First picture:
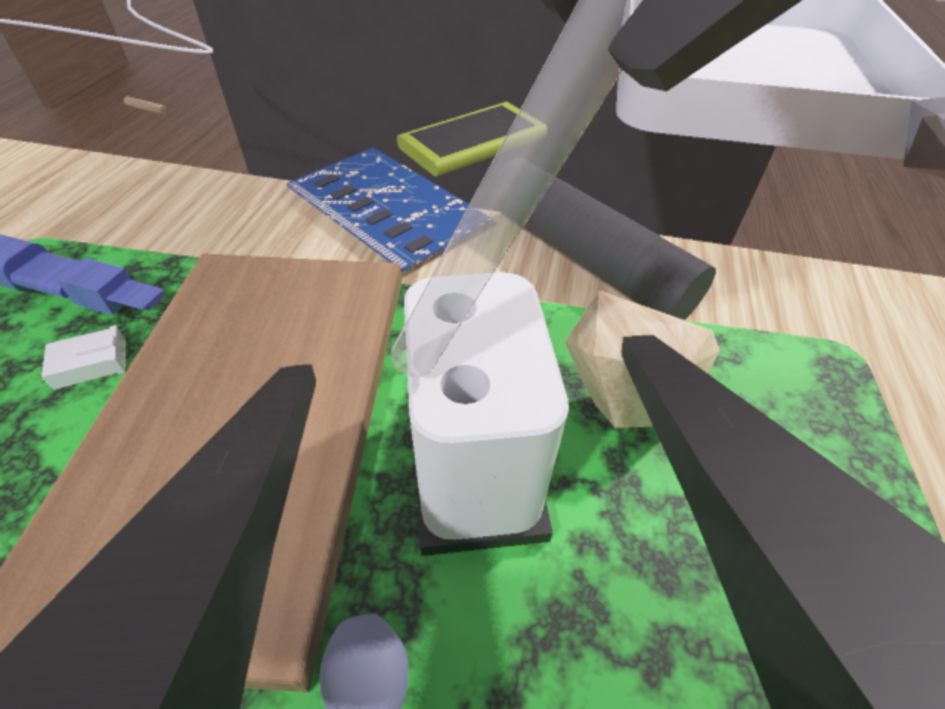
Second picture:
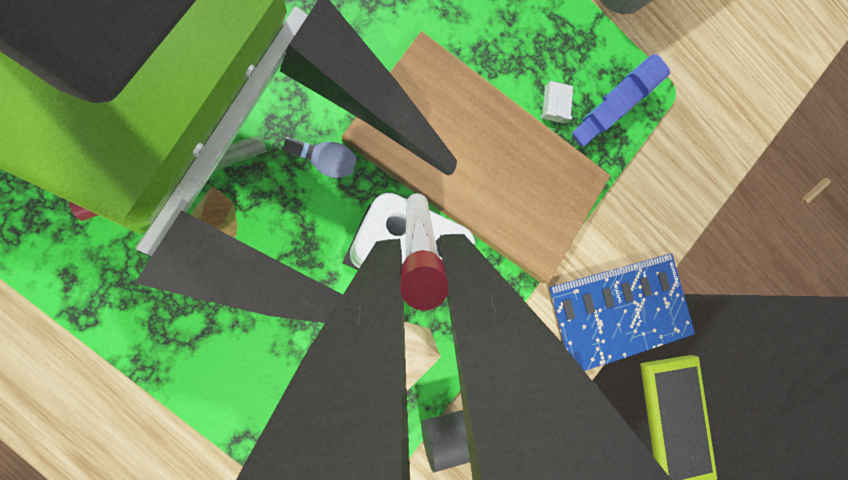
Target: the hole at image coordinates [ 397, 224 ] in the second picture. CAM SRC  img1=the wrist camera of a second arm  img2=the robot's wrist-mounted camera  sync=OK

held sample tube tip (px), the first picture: [411, 361]
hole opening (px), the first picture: [465, 384]
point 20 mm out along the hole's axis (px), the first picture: [465, 317]
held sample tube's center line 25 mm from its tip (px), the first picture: [462, 274]
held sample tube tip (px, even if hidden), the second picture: [417, 203]
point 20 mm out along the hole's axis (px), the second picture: [405, 217]
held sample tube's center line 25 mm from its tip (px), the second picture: [418, 218]
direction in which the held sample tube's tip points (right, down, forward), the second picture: [-0.03, -0.30, 0.95]
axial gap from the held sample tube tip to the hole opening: 4.5 mm
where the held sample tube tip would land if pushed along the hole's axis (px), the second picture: [415, 205]
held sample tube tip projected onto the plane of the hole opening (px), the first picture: [412, 374]
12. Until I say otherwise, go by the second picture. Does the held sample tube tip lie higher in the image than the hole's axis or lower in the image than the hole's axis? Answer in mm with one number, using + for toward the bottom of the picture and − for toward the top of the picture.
-8.7
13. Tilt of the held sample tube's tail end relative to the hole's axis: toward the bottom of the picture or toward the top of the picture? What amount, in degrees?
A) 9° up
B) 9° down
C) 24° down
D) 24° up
C
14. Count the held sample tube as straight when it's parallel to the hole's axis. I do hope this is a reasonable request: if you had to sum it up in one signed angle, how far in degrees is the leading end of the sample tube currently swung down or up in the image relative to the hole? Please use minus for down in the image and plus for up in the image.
+24°
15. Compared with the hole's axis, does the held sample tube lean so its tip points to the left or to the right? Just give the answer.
right
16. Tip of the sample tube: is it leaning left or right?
Right.
